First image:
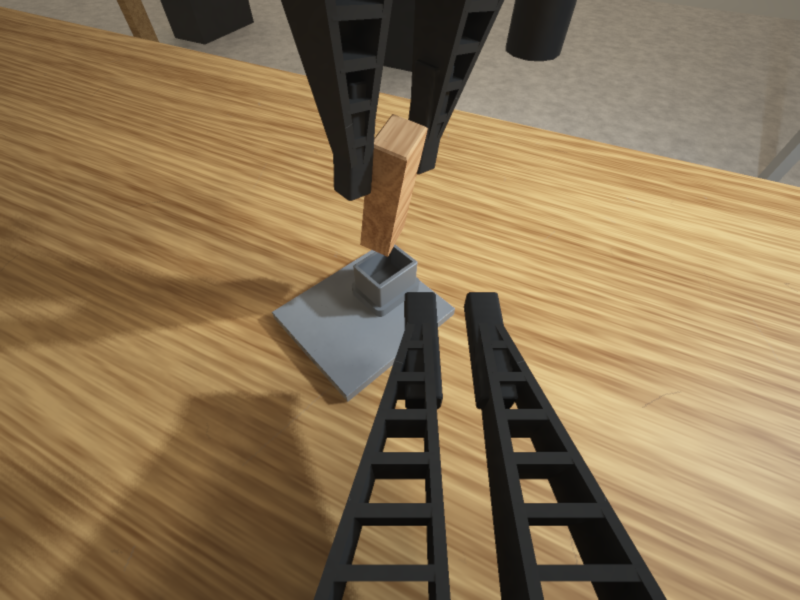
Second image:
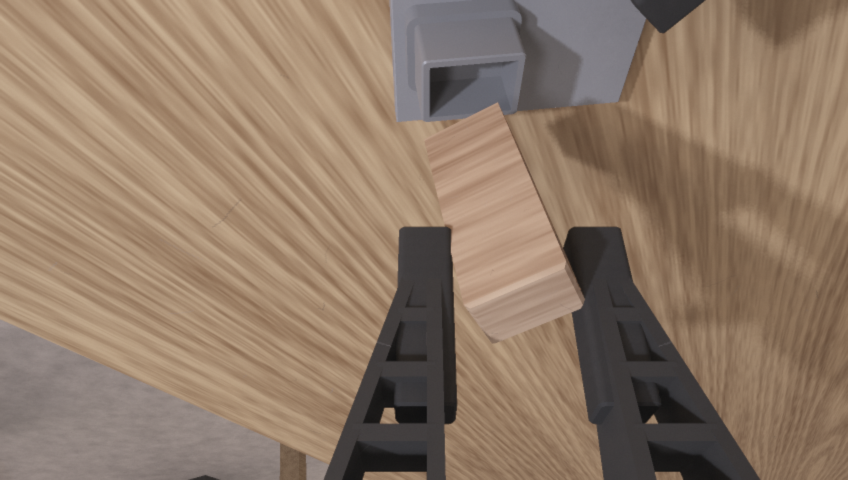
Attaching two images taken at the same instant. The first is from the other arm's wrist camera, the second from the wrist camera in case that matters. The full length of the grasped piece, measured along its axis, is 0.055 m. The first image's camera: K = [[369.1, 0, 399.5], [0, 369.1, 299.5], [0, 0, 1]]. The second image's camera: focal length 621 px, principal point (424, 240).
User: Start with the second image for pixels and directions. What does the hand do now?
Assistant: Tilt the grasped piece's back end 3 degrees left and 11 degrees to the far side, pivoting on its leading end. Roll it 25 degrees clockwise, as seen from its back end. Shift the grasped piece 3.4 mm right and 3.7 mm to the near side. Then guide it straight in.
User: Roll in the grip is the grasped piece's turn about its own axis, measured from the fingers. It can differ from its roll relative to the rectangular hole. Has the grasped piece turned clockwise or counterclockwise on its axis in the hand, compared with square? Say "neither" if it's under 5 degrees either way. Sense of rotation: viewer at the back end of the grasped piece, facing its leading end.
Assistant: counterclockwise
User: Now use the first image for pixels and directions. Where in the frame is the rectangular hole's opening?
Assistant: (385, 263)
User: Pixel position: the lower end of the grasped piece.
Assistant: (382, 236)
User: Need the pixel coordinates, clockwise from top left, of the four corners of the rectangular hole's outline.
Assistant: (357, 265), (391, 244), (413, 261), (379, 284)
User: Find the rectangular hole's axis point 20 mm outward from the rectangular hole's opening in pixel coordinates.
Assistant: (384, 232)
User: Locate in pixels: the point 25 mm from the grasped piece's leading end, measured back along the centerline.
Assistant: (388, 198)
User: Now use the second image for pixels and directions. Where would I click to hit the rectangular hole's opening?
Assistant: (472, 90)
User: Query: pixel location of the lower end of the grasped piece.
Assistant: (471, 140)
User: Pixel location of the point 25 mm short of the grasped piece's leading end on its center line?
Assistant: (492, 203)
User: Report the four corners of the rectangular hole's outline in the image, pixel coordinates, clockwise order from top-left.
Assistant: (429, 67), (518, 60), (511, 110), (429, 117)
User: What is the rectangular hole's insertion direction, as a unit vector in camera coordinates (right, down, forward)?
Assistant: [-0.13, -0.81, 0.58]
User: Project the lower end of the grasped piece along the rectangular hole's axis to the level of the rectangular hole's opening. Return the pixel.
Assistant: (462, 104)
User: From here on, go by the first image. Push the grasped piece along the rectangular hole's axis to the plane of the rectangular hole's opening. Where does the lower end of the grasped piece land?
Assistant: (383, 256)
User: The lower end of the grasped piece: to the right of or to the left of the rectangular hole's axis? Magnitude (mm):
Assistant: 1.1 mm left
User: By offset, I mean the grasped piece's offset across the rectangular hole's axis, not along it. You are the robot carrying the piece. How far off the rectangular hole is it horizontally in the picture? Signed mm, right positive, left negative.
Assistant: -1.1 mm
